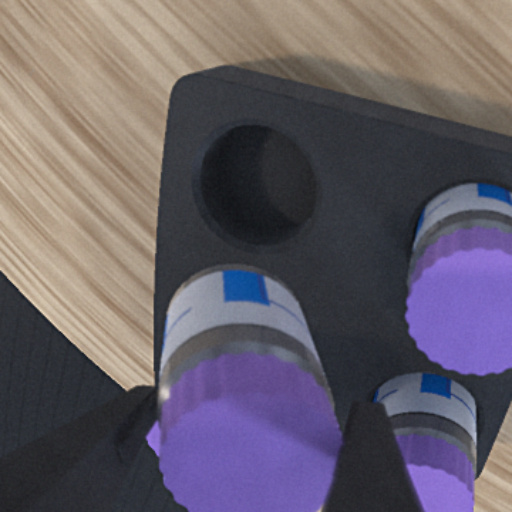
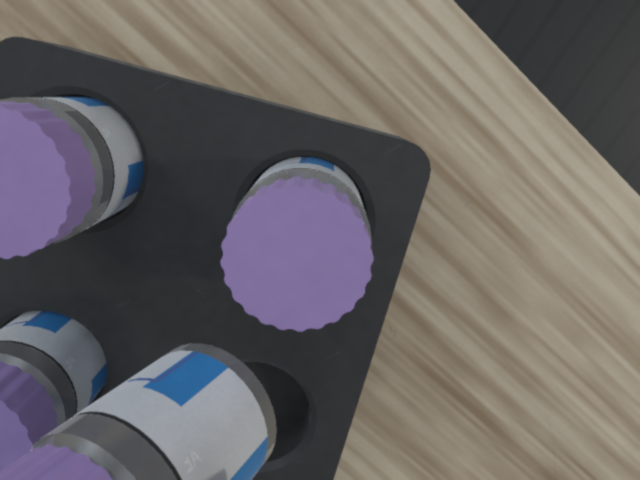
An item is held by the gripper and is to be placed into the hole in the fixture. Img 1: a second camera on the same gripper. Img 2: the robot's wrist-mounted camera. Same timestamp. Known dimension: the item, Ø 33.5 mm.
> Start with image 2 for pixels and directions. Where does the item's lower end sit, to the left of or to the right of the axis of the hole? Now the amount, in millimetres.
9.6 mm left
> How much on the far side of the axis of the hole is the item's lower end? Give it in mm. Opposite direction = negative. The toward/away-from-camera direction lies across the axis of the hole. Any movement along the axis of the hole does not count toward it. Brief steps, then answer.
Image 2: leading end at (218, 405), hole at (252, 417)
Image 1: leading end at (234, 324), hole at (253, 189)
Let g be the gap along the axis, d the offset away from image 2's camera, and s the offset to the right in image 2
s ≈ -9.6 mm
In image 2 it looks -1.1 mm out along the axis: 0.56 g + 0.83 d + 0.04 s = -1.1
In image 1 it looks 25.7 mm out along the axis: 0.46 g - 0.72 d + 0.52 s = 25.7
Solving: g = 31.8 mm, d = -22.3 mm
So: -22.3
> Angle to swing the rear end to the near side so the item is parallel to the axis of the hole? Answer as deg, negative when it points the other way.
8
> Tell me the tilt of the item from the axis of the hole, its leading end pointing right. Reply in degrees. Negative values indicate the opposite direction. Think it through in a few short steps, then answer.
Leading end at (218, 405)
20 mm back along its center line: (160, 457)
If it were straight, that would be at (198, 461)
The difference has a component of 38.3 px left
At about 5.01 px/mm, that's 38.3 / 5.01 = 7.6 mm
Its rear end leans asin(7.6 / 20) = 22° that way, so its leading end points right
So: 22
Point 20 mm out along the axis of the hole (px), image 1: (226, 213)
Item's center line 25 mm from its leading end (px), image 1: (241, 381)
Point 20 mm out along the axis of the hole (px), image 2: (242, 460)
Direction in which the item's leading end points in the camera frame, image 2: [0.41, -0.26, 0.87]
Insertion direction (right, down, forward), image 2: [0.01, -0.26, 0.97]
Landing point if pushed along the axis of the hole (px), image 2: (239, 345)
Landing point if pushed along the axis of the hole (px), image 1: (273, 269)
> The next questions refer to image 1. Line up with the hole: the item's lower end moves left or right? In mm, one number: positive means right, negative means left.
-3.0
